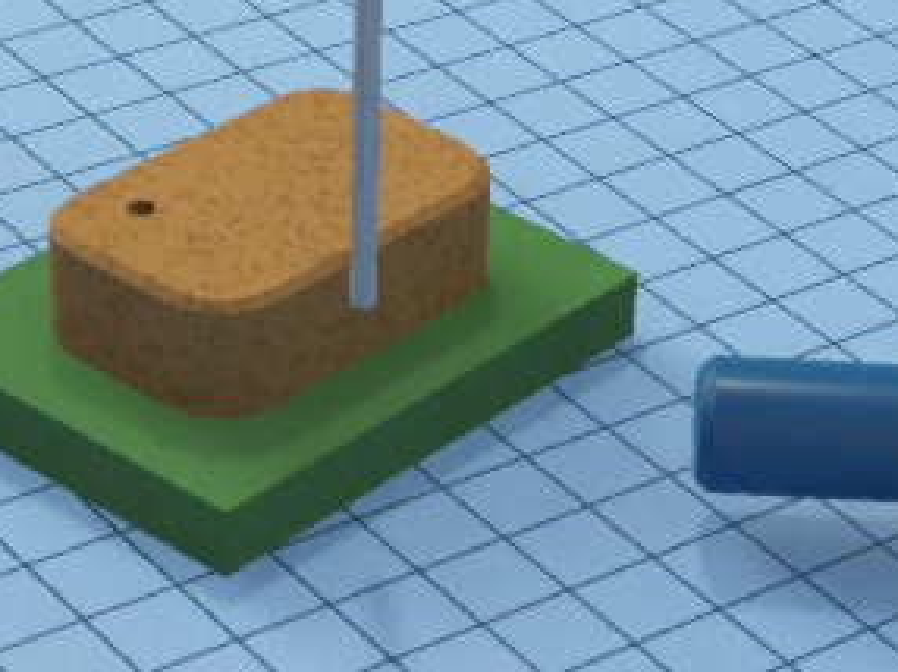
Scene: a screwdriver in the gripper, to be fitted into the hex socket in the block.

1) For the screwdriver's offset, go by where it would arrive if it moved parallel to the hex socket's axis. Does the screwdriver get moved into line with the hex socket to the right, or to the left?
left
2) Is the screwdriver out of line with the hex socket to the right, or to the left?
right
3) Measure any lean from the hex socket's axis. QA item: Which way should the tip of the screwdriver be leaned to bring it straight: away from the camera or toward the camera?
The tip should be leaned 5° away from the camera.
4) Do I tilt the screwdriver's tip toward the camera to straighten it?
No.
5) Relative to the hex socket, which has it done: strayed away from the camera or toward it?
toward
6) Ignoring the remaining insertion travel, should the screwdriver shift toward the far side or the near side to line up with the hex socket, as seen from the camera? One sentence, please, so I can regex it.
It should shift toward the far side.
